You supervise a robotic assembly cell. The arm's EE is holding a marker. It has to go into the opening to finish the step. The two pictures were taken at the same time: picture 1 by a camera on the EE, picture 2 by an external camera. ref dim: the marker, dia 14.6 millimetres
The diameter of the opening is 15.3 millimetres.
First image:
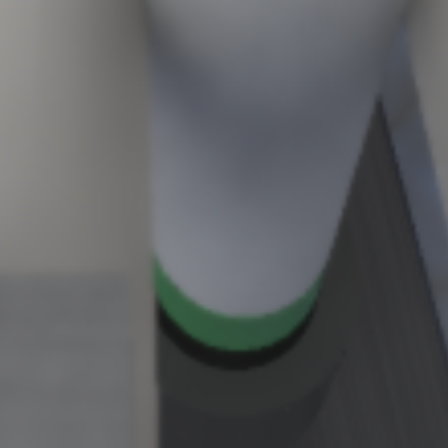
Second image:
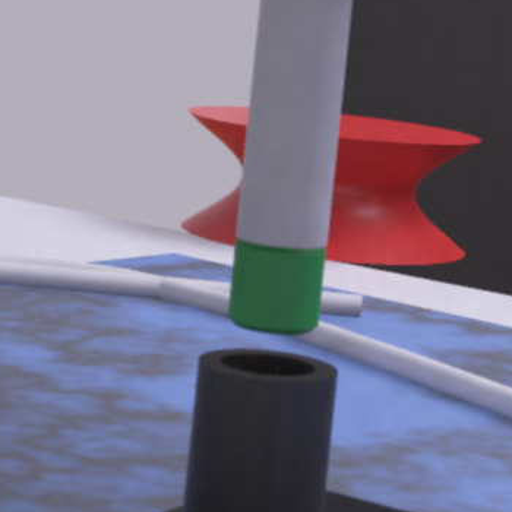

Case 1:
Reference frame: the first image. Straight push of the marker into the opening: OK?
Yes. It's lined up and straight, so slide it straight in.
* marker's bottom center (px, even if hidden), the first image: [235, 259]
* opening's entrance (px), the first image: [232, 275]
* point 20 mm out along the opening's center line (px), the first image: [241, 217]
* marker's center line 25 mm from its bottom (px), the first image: [246, 179]
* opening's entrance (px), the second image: [268, 364]
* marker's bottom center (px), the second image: [272, 326]
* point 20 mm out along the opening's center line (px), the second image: [281, 239]
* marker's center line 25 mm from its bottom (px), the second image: [288, 170]
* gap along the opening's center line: 6 mm
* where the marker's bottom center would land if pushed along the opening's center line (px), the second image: [268, 364]
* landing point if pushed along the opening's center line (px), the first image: [232, 276]
